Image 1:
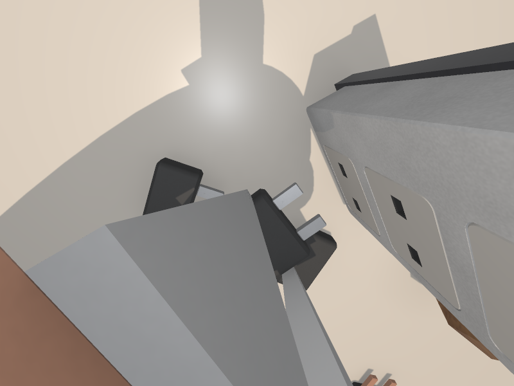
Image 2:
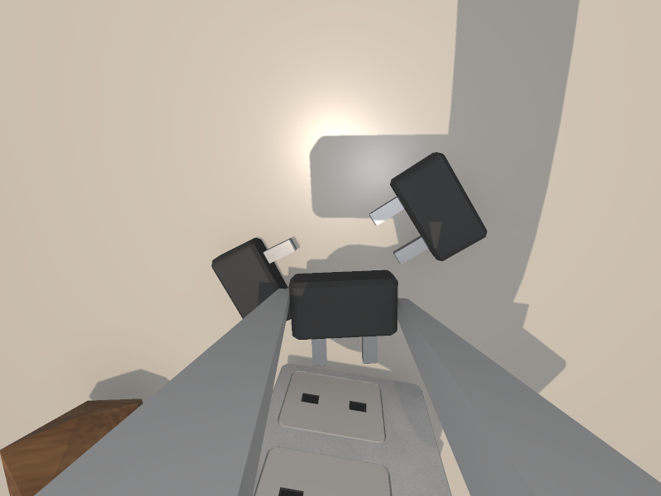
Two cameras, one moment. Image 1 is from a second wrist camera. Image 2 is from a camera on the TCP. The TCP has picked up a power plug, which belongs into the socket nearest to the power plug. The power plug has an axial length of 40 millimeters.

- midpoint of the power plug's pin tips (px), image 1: (311, 203)
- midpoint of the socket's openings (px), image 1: (350, 188)
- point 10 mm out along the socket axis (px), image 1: (332, 197)
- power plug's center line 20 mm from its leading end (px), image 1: (280, 225)
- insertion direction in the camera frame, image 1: [0.88, -0.46, -0.08]
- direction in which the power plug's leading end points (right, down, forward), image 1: [0.80, -0.59, -0.14]
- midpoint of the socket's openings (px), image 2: (333, 402)
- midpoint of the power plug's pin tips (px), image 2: (344, 362)
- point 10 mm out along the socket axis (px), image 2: (336, 383)
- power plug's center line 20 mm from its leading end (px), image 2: (343, 321)
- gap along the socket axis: 21.2 mm
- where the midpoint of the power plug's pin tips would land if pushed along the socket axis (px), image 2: (338, 402)
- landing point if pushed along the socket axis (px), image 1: (348, 184)
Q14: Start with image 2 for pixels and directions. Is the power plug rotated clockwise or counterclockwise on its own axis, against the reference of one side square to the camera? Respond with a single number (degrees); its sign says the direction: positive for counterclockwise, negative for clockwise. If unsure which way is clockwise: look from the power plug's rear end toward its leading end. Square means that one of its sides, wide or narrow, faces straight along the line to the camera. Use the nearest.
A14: 4
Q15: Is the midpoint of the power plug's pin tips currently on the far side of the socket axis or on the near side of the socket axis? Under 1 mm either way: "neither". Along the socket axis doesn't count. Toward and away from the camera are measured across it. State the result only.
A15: neither
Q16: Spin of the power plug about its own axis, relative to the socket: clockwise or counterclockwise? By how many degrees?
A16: 7° counterclockwise
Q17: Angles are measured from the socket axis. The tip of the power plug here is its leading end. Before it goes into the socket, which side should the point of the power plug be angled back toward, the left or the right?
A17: It should be angled back toward the left.
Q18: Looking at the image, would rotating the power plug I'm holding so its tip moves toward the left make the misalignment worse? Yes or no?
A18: No
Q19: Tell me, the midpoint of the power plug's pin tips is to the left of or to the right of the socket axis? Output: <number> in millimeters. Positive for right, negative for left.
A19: 2.1
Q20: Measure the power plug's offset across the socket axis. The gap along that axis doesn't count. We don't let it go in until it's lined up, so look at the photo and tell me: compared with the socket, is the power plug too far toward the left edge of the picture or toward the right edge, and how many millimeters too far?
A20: Toward the right edge, 2.1 mm
